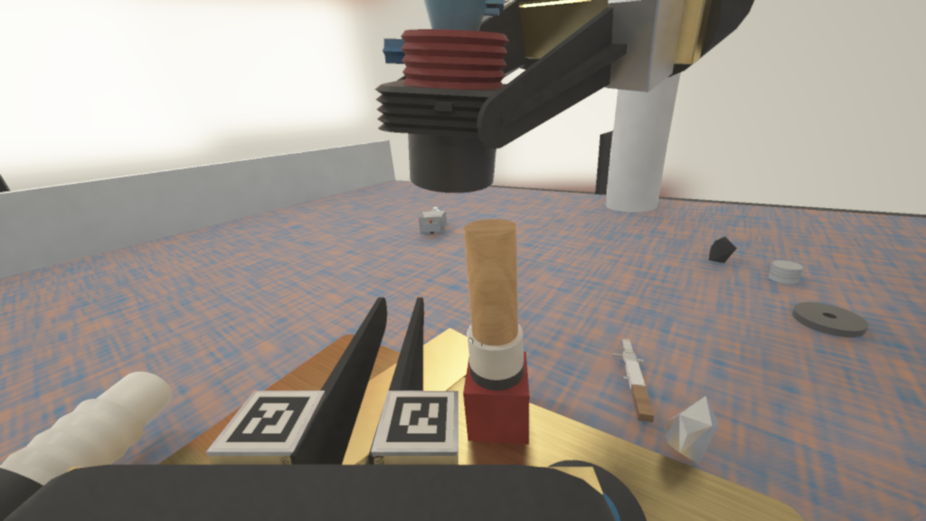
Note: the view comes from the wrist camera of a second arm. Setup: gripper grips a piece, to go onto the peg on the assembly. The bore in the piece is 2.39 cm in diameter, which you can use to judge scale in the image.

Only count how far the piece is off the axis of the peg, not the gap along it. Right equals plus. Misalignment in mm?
-15 mm

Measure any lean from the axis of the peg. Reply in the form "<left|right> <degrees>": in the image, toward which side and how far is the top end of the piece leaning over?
right 7

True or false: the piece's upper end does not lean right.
false

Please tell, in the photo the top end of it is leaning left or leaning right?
right

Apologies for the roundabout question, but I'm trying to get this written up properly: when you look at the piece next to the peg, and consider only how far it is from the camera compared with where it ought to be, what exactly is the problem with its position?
It's too far from the camera

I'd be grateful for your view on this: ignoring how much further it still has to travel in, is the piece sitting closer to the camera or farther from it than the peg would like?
farther

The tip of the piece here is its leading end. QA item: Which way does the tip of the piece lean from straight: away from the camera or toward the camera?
The tip leans 8° away from the camera.

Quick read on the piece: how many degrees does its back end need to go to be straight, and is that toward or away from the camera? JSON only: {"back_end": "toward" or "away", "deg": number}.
{"back_end": "away", "deg": 8}

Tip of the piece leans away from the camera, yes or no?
Yes
